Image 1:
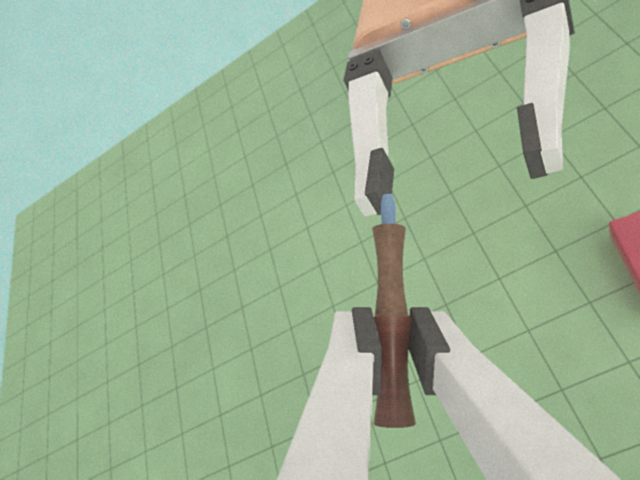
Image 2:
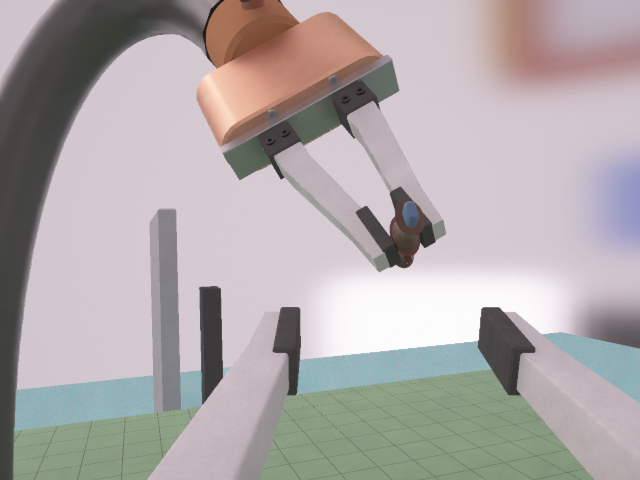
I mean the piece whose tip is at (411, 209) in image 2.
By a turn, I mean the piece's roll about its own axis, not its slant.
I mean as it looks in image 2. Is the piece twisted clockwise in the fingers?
Yes
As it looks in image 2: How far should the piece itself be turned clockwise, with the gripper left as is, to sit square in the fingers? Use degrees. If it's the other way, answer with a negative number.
-13
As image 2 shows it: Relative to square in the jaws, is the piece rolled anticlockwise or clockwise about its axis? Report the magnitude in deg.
13 deg clockwise
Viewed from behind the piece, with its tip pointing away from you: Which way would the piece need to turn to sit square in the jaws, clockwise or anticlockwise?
Clockwise
